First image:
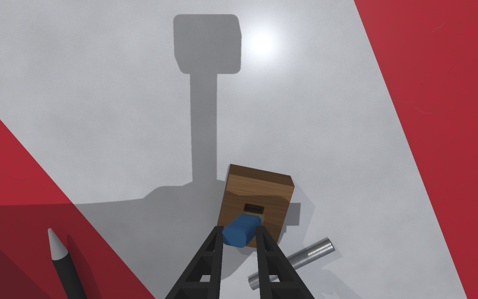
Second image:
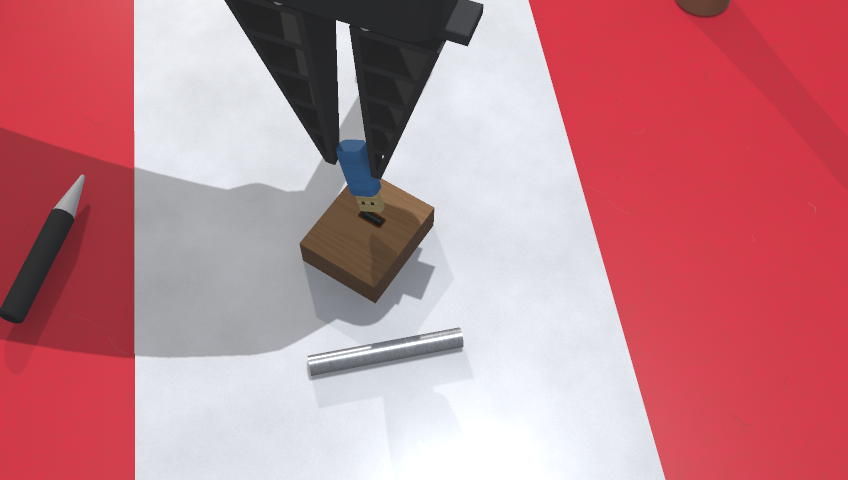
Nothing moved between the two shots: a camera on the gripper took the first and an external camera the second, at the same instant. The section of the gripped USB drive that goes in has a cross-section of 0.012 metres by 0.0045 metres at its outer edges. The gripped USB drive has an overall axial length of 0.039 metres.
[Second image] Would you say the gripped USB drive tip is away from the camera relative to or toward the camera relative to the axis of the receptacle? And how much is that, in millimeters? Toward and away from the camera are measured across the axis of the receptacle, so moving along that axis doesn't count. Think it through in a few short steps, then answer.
The second image: tip at [372, 209], receptacle at [371, 217]
The first image: tip at [255, 216], receptacle at [253, 208]
Let g be the gap along the axis, d the offset away from the second image's camera, and s the offset to the right in the second image
s ≈ 0.7 mm
In the second image it looks 4.2 mm out along the axis: 0.52 g + 0.86 d = 4.2
In the first image it looks 5.1 mm out along the axis: 0.52 g - 0.8 d - 0.29 s = 5.1
Solving: g = 9.2 mm, d = -0.7 mm
Answer: 0.7 mm toward
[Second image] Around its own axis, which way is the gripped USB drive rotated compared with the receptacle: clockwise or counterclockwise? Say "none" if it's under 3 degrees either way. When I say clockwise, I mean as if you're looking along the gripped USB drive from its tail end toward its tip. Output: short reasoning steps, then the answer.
Across its tip, its midline runs from [362, 208] to [383, 210]
Matched to the receptacle, that would run from [363, 206] to [382, 211]
So it's rolled about 12° counterclockwise
Answer: counterclockwise
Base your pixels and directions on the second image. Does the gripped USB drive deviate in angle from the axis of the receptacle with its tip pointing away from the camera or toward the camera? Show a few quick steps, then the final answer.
If it were straight, the gripped USB drive would be seen about 32° from end-on
It's seen about 55° from end-on
Its tail end leans 55 - 32 = 23° away from the camera, so its tip points toward the camera
Answer: toward
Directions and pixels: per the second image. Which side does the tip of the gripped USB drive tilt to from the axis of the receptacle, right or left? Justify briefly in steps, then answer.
Tip at [372, 209]
30 mm back along its center line: [356, 161]
If it were straight, that would be at [371, 176]
The difference has a component of 14.2 px left
At about 2.11 px/mm, that's 14.2 / 2.11 = 6.7 mm
Its tail end leans asin(6.7 / 30) = 13° that way, so its tip points right
Answer: right
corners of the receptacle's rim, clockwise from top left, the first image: [246, 204], [263, 207], [261, 213], [244, 210]
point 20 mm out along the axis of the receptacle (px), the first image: [255, 225]
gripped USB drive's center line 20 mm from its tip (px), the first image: [245, 226]
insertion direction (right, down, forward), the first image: [0.00, -0.34, 0.94]
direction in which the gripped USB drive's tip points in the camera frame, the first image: [0.36, -0.09, 0.93]
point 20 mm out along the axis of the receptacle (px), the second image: [370, 196]
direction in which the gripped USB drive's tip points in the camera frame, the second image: [0.24, 0.75, 0.62]
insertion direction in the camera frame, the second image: [-0.02, 0.49, 0.87]
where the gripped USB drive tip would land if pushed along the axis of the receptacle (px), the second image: [373, 218]
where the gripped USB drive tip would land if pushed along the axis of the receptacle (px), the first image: [255, 209]
